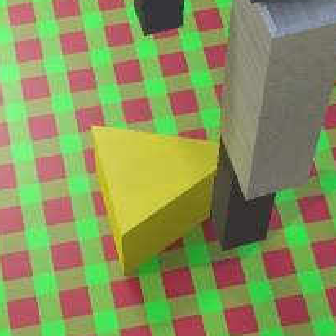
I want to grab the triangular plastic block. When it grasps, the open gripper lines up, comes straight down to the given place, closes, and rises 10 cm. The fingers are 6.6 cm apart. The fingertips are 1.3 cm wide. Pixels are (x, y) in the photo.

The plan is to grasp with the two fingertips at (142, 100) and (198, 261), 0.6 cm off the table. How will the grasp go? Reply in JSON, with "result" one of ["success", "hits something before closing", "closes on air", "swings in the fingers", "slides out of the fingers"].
{"result": "success"}
